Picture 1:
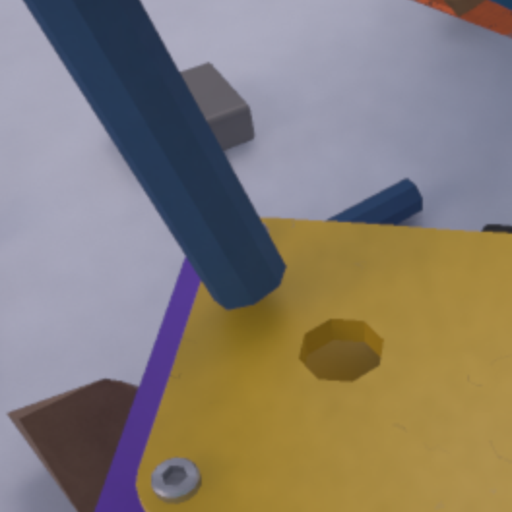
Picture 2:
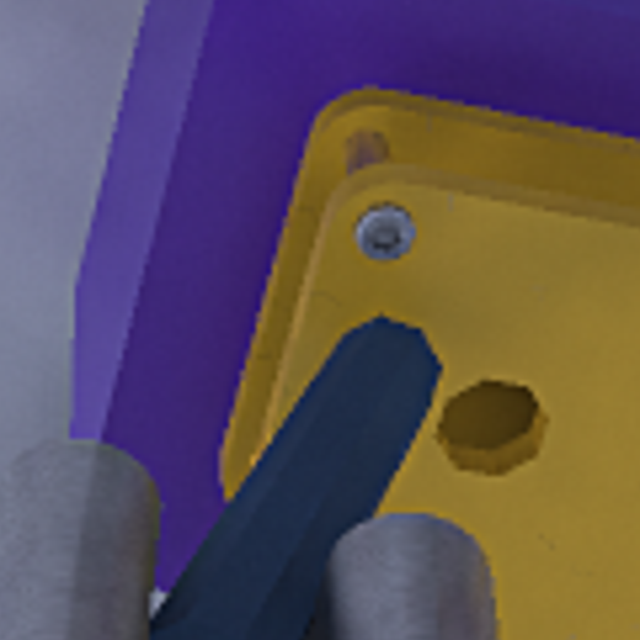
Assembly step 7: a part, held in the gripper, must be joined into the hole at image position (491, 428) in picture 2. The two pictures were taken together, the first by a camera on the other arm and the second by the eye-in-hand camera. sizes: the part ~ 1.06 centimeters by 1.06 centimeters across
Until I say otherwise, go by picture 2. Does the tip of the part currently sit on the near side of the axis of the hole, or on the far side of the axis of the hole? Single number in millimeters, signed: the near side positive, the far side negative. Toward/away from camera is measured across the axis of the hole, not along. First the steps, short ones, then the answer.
Picture 2: tip at (387, 369), hole at (491, 428)
Picture 1: tip at (250, 283), hole at (341, 349)
Let g be the gap along the axis, d the offset away from picture 2's camera, and s the offset to the right in picture 2
s ≈ -9.1 mm
In picture 2 it looks -8.3 mm out along the axis: 0.56 g + 0.83 d + 0.03 s = -8.3
In picture 1 it looks 10.5 mm out along the axis: 0.66 g - 0.73 d + 0.19 s = 10.5
Solving: g = 4.5 mm, d = -12.7 mm
Answer: 12.7

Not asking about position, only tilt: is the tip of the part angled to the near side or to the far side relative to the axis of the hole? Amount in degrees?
far side, 15 deg

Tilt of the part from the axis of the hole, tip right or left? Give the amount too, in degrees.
right, 15 deg
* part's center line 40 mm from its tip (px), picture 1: (89, 12)
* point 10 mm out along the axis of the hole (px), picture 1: (336, 299)
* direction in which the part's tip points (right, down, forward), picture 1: [0.33, 0.67, 0.67]
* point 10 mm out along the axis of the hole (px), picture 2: (507, 483)
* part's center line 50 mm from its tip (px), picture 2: (263, 579)
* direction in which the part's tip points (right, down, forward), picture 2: [0.27, -0.13, 0.95]
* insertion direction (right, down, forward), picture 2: [-0.04, -0.33, 0.94]
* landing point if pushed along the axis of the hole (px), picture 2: (382, 346)
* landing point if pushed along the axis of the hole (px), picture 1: (254, 304)
